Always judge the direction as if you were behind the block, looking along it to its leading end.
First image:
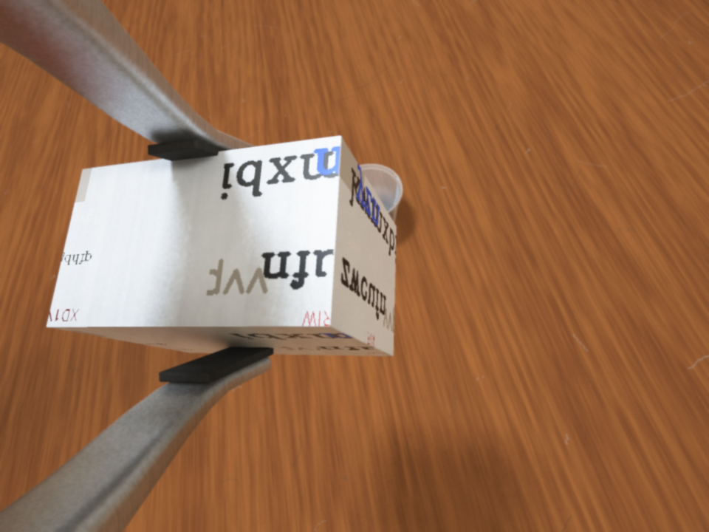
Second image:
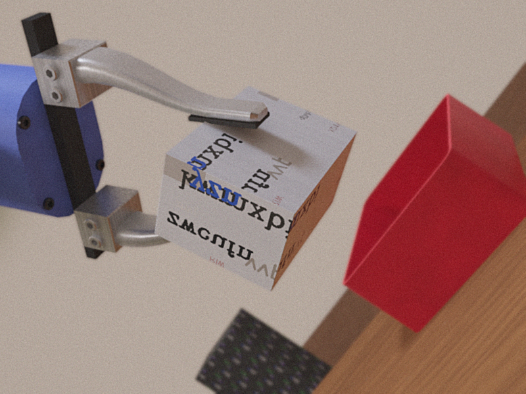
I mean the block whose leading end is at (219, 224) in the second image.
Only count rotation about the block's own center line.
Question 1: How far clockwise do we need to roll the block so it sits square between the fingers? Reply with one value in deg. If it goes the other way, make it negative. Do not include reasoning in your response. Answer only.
18
